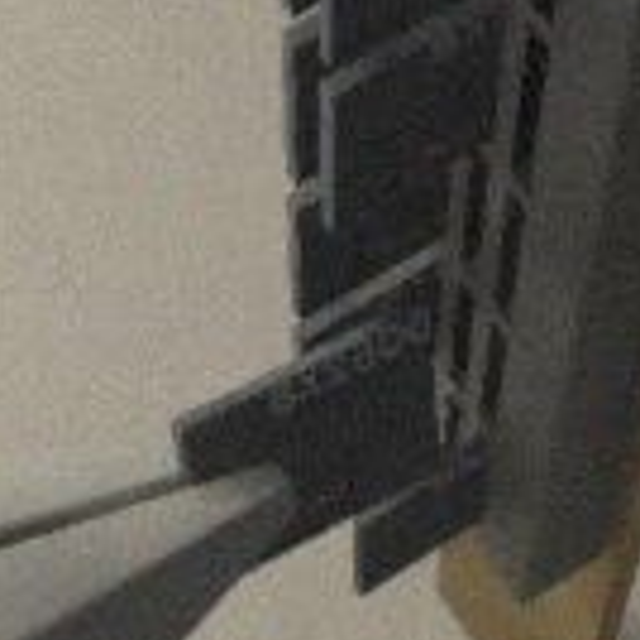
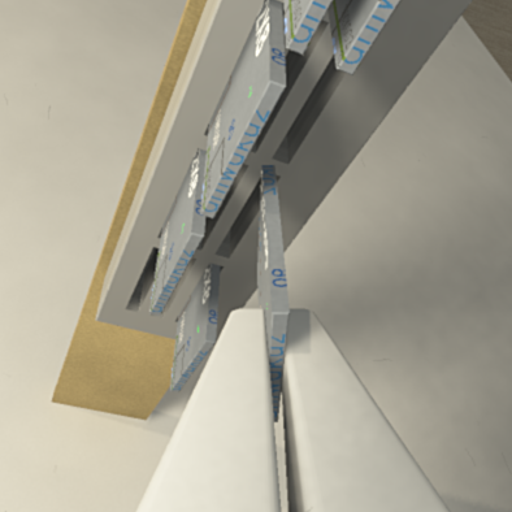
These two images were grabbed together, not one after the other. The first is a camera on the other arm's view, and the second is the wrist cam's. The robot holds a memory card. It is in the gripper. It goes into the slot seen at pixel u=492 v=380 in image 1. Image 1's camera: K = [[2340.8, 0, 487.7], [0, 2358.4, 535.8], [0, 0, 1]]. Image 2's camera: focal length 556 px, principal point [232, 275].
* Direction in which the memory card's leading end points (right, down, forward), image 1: [0.81, -0.45, 0.39]
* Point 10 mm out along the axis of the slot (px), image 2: [244, 257]
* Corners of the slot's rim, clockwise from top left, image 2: [264, 170], [280, 176], [229, 258], [214, 254]
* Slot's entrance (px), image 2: [245, 218]
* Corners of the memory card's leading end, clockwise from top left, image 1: [417, 297], [428, 306], [444, 468], [433, 458]

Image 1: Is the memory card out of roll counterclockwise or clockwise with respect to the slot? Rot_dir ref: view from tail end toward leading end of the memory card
Counterclockwise

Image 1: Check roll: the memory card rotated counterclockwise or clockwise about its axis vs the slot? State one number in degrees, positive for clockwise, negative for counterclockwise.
-22.3
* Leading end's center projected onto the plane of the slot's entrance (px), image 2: [265, 186]
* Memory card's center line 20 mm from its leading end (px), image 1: [283, 462]

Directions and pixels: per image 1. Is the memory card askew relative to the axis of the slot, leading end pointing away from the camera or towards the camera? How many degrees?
Away, 7.0°

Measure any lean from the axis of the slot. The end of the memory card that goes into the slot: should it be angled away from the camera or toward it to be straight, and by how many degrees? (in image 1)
Toward the camera, 7.0°
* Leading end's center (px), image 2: [265, 223]
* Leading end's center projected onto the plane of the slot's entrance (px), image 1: [498, 344]
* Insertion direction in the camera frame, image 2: [0.03, -0.78, 0.62]
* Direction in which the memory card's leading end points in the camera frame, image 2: [0.00, -0.69, 0.72]

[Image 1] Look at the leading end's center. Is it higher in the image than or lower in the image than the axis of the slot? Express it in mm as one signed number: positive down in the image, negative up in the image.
-3.2

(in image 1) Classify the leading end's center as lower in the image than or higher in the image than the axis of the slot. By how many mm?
Higher, 3.2 mm
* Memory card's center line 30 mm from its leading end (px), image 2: [274, 362]

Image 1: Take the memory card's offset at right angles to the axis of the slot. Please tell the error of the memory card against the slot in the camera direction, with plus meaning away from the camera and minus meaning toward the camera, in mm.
-8.6 mm

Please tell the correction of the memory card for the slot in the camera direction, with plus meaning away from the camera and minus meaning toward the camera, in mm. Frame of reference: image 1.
+8.6 mm
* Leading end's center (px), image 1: [431, 385]

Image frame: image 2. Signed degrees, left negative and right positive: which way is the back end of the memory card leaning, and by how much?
+2.1°

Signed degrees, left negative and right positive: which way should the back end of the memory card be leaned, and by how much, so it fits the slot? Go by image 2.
-2.1°

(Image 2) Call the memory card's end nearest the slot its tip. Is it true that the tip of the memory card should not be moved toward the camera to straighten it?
No

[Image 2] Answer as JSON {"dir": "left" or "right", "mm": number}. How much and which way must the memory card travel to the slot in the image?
{"dir": "left", "mm": 3.7}
